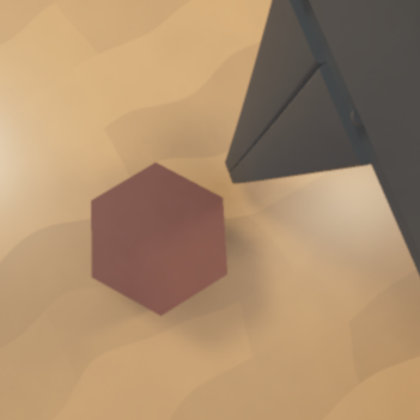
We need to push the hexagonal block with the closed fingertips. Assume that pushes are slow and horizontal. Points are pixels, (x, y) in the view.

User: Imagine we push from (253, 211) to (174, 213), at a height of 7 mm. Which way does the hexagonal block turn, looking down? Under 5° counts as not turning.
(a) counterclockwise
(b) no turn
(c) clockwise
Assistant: a

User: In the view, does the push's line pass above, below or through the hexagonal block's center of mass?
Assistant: Above it

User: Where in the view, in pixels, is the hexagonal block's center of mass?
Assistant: (155, 241)

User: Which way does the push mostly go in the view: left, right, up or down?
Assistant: left
